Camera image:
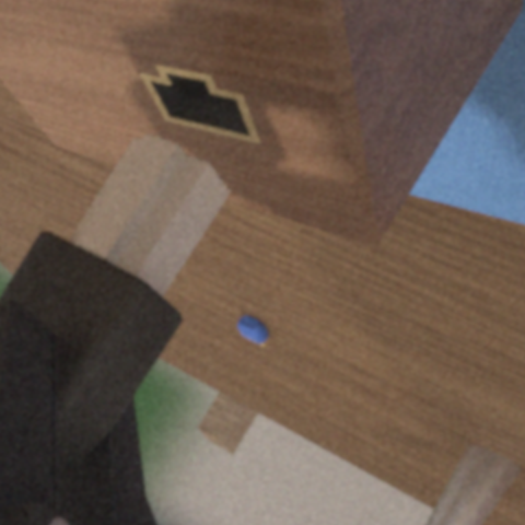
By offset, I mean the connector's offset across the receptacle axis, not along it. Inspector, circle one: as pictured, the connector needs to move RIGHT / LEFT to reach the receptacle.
Left

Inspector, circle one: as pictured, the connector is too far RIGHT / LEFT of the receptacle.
Right

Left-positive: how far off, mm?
-1.6 mm

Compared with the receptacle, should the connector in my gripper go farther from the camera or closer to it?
It should go farther from the camera.

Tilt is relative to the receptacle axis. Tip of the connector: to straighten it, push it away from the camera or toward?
Away

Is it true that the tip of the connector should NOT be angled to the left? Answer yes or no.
no
